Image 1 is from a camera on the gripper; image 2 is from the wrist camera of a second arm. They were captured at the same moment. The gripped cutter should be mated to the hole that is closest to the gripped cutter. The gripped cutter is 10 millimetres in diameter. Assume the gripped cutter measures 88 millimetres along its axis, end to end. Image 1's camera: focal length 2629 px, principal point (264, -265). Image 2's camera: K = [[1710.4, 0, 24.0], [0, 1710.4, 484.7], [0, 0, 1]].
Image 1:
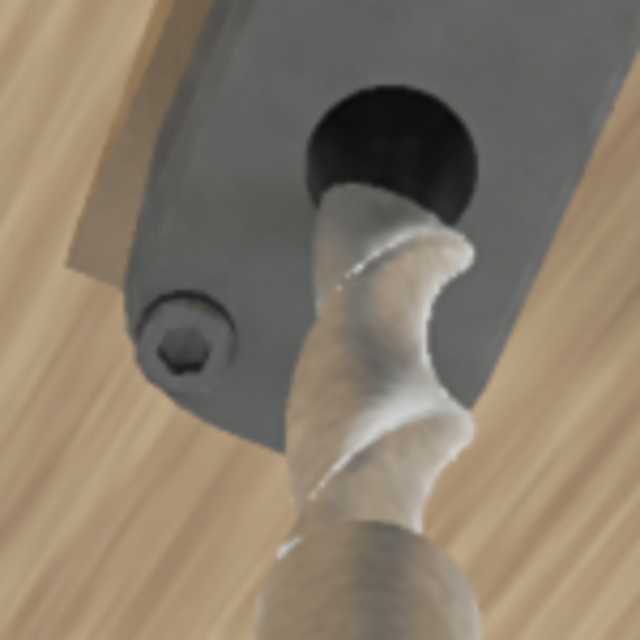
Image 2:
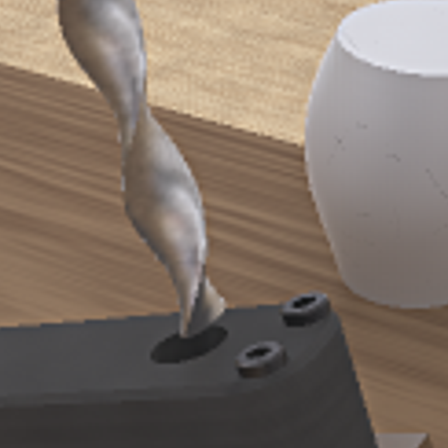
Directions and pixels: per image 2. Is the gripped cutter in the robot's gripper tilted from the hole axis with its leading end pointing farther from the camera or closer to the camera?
farther
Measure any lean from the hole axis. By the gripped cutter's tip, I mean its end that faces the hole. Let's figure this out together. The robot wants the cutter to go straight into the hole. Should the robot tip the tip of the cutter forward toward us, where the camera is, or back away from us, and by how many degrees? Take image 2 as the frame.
Forward toward us, 2 degrees.
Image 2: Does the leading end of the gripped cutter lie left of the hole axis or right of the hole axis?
right
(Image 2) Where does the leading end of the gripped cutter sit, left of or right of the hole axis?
right
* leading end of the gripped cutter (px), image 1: (393, 230)
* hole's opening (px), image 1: (391, 168)
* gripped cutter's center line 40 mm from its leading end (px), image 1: (374, 526)
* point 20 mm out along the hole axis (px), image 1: (395, 286)
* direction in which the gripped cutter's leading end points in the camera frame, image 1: [0.07, -0.17, 0.98]
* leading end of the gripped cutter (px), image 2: (203, 319)
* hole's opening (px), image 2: (188, 344)
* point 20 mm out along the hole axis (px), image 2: (143, 212)
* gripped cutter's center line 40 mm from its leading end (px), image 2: (107, 45)
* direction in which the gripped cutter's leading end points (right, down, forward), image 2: [0.35, 0.82, 0.45]
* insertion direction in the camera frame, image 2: [0.34, 0.84, 0.42]
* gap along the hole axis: 3.0 mm
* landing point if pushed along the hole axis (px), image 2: (209, 338)
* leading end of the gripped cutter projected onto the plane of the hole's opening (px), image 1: (393, 213)
